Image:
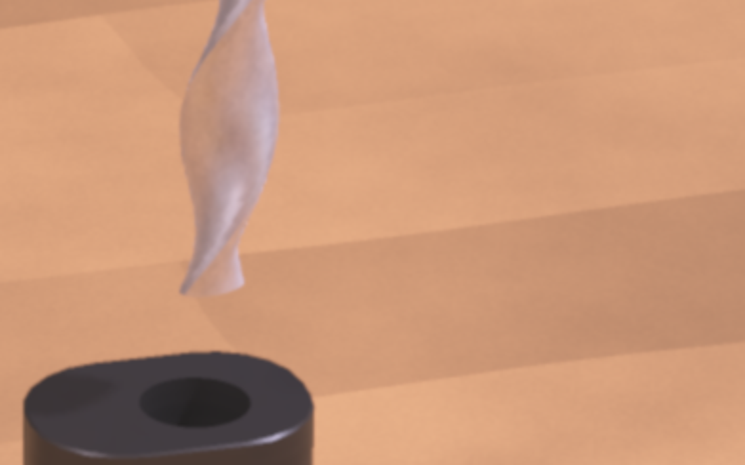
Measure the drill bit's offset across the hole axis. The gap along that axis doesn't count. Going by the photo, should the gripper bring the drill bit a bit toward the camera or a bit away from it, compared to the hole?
A bit away from the camera, 1.2 mm.

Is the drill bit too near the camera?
Yes

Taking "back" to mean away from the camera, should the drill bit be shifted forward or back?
back

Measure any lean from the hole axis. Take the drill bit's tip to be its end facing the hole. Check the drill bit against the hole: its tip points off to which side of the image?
Left

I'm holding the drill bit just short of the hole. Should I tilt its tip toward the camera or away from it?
Away from the camera.

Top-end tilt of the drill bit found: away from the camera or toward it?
The top end is tilted 8° away from the camera.

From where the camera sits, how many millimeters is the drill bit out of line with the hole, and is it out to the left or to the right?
1.8 mm, to the right

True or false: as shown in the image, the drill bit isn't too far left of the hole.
True
